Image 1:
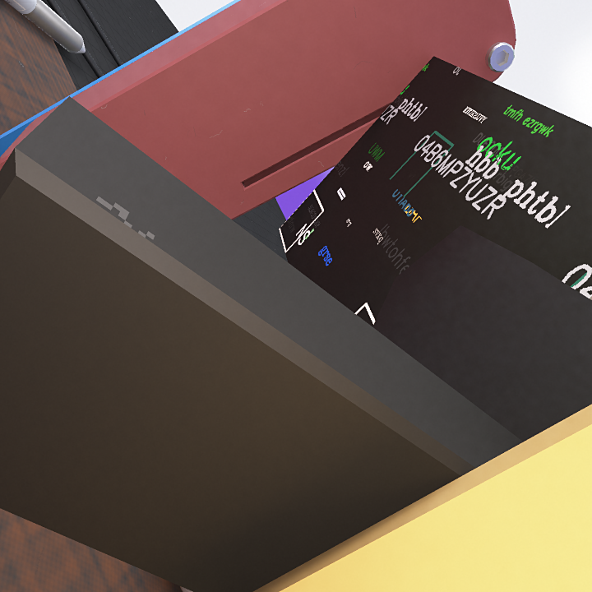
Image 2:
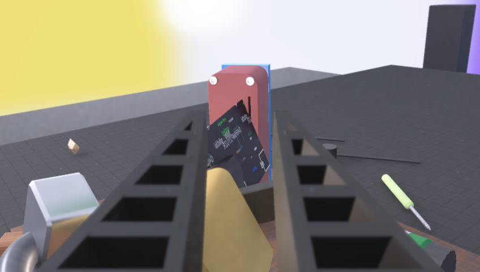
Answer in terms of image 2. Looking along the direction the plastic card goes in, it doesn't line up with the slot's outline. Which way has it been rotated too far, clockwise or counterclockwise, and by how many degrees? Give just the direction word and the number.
counterclockwise 22.1
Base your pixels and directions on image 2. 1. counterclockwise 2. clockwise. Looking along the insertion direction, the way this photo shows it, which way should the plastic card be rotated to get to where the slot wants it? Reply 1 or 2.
2
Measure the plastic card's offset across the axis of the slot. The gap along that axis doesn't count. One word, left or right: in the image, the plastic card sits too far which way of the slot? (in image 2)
right
